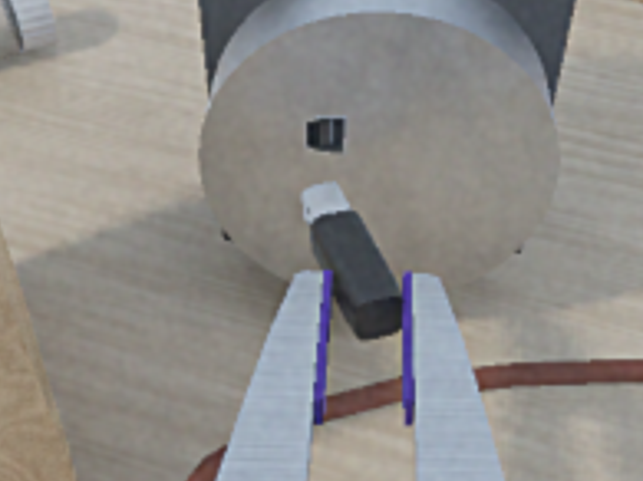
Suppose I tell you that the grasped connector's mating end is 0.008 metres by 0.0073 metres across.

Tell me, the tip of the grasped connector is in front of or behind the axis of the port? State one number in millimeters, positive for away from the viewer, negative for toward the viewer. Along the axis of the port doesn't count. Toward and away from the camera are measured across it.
8

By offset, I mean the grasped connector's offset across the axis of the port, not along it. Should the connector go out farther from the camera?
No

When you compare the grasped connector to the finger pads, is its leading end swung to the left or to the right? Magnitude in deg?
left, 19°

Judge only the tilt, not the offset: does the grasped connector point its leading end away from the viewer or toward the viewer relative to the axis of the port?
away

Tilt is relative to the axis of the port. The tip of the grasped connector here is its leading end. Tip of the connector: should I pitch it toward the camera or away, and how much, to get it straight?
Toward, 9°

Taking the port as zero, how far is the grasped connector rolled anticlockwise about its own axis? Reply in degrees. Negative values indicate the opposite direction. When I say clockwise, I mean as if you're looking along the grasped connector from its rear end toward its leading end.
1

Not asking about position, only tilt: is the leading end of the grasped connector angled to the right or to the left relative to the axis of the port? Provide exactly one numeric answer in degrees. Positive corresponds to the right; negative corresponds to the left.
-18

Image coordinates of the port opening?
[325, 135]

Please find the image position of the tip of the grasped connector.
[319, 200]

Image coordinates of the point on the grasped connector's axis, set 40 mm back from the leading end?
[379, 318]

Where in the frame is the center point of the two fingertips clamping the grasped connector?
[367, 283]

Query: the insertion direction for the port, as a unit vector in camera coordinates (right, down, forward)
[0.03, -0.72, 0.69]

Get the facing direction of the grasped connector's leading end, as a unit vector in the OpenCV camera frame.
[-0.30, -0.61, 0.73]

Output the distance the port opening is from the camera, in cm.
19.3 cm

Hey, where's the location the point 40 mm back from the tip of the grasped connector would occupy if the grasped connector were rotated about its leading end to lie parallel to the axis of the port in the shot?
[306, 344]

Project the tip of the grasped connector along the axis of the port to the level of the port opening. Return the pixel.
[322, 163]

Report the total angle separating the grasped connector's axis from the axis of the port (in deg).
20°
